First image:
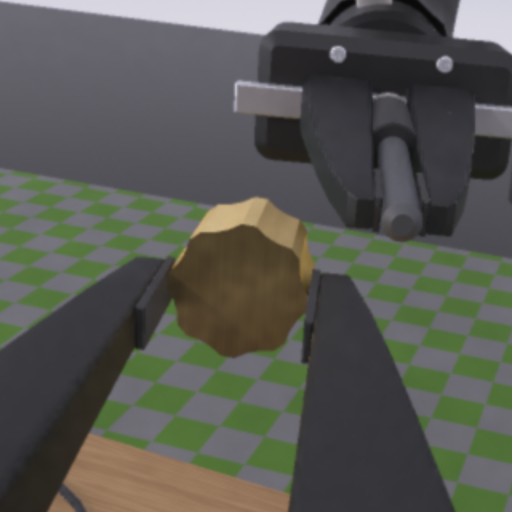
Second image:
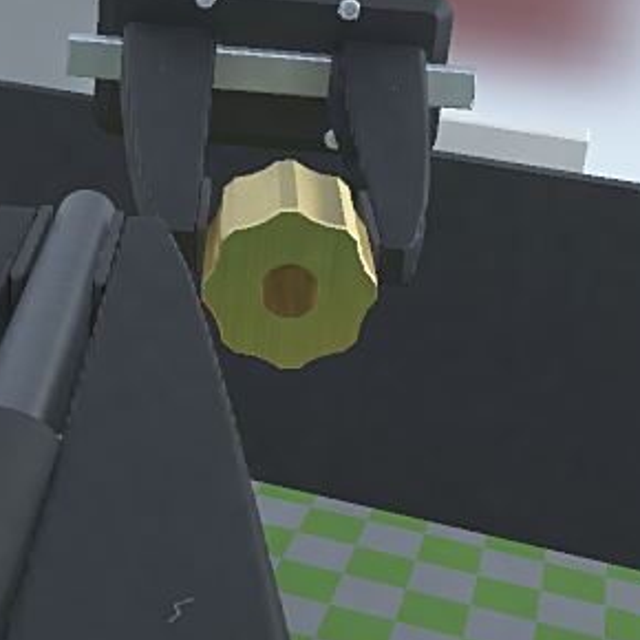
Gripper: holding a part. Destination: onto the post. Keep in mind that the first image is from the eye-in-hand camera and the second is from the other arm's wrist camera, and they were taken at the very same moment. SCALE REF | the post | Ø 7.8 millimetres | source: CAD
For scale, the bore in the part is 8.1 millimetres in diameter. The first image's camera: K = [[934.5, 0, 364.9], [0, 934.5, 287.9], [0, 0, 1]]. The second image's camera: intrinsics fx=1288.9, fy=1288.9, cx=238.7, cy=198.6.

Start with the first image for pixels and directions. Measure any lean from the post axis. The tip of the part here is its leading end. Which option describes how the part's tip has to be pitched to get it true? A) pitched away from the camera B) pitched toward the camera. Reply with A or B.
B
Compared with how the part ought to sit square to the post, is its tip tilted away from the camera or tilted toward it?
Away from the camera
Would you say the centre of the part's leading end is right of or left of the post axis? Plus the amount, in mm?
27.5 mm left
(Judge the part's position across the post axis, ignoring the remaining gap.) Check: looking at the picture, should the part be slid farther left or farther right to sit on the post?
Farther right
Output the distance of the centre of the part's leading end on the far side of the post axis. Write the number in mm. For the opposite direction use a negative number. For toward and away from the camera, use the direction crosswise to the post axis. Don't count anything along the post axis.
10.3
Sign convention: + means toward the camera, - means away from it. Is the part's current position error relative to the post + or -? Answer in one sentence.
The error is -.
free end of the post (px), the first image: (402, 225)
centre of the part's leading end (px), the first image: (251, 258)
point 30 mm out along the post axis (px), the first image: (409, 278)
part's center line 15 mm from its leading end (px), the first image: (241, 282)
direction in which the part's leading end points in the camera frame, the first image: [0.00, -0.31, 0.95]
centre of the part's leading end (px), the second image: (289, 291)
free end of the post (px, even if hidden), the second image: (88, 213)
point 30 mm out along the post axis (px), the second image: (111, 150)
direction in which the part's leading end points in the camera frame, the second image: [-0.01, 0.35, -0.94]
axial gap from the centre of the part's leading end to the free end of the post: 0.6 mm
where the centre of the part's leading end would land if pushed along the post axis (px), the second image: (289, 293)
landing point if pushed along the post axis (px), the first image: (252, 257)
